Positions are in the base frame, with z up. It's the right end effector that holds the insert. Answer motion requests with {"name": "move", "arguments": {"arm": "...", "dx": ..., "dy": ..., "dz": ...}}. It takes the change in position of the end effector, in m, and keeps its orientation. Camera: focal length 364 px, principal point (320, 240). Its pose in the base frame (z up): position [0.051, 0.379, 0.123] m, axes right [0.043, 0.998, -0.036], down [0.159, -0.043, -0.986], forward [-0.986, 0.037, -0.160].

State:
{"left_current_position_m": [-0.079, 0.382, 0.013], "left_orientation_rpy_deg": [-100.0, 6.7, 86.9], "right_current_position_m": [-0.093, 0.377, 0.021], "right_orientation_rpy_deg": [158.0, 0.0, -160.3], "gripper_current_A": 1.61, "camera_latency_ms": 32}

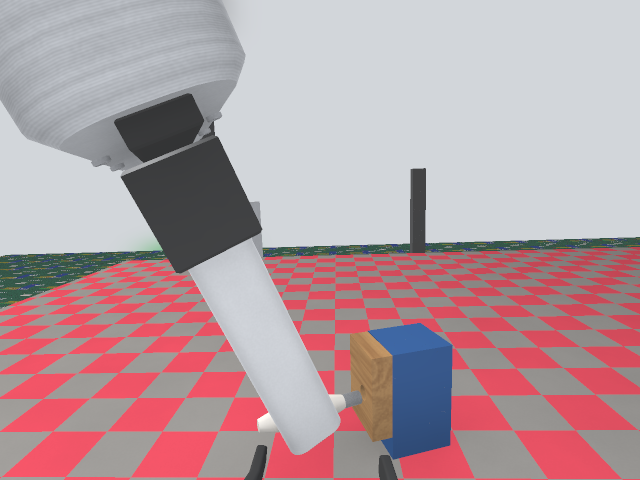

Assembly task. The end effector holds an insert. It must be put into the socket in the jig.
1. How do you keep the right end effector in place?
{"name": "move", "arguments": {"arm": "right", "dx": 0.000, "dy": 0.000, "dz": 0.000}}
